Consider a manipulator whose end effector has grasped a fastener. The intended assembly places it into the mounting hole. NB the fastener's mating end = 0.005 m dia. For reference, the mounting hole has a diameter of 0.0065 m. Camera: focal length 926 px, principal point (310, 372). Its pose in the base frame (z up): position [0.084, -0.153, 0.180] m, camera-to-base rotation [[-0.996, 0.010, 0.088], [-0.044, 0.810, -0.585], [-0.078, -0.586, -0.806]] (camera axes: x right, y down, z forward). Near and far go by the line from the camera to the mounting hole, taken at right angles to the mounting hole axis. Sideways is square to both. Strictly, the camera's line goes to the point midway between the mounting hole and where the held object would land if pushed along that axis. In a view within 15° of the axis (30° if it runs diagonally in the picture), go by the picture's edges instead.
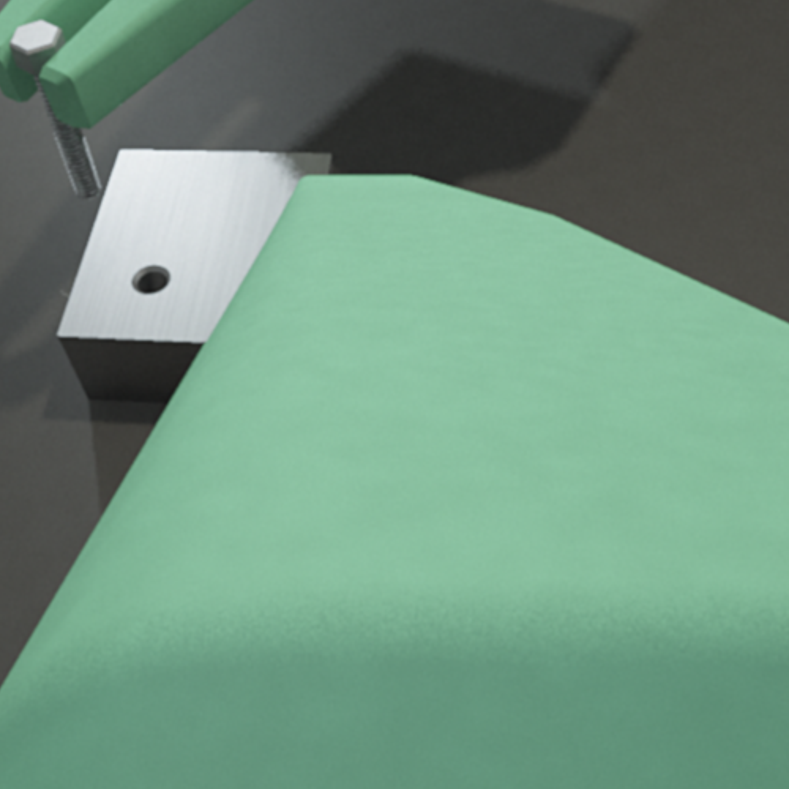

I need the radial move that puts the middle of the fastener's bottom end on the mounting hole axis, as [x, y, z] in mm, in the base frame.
[-9.9, 8.1, 0.0]

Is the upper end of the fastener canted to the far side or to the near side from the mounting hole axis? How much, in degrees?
1° to the near side

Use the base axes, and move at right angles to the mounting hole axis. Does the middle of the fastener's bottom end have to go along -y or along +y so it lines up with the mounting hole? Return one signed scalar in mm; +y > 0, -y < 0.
8.1

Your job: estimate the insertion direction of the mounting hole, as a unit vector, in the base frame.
[0.00, 0.00, -1.00]

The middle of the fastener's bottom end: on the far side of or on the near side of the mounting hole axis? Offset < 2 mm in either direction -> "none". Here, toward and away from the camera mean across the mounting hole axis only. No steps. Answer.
far side

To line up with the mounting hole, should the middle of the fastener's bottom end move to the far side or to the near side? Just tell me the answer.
near side

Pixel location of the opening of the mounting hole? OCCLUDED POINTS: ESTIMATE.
(151, 279)

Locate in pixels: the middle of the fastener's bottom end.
(89, 192)

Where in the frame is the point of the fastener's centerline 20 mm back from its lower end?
(60, 109)

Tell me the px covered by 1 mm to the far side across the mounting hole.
3.5

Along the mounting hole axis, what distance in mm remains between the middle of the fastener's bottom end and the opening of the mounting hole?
17.0 mm

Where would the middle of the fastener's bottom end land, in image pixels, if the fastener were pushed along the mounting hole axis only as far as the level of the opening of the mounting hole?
(110, 251)

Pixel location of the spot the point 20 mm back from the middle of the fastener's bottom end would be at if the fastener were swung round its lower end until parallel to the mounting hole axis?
(58, 109)
